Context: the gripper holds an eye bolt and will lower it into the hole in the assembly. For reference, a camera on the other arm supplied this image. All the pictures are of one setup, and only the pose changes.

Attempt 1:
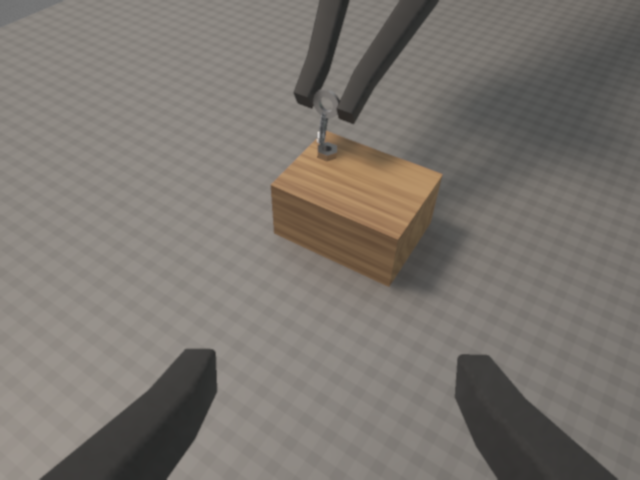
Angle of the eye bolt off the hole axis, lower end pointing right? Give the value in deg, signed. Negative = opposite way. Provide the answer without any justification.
-7
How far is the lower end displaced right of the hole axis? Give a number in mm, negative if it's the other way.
-3.4
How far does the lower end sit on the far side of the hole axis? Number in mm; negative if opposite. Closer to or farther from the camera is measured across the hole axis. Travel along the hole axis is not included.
4.9
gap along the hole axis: 0.4 mm

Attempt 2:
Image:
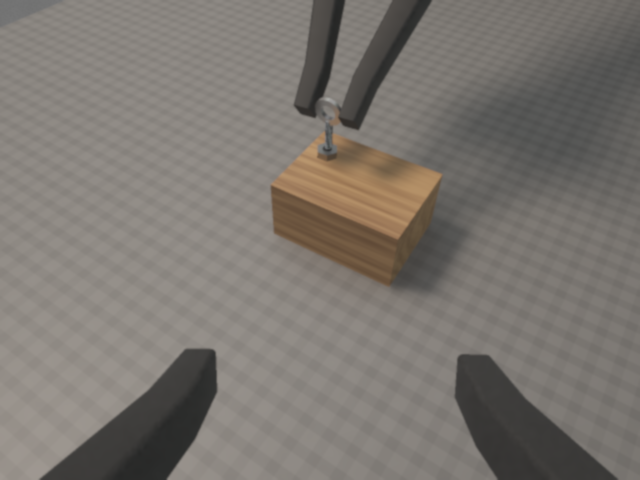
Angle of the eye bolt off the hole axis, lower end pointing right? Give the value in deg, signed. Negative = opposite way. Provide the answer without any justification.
1
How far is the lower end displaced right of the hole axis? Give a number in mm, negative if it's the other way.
0.7
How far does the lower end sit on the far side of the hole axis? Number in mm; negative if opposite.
-0.9
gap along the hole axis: 2.1 mm
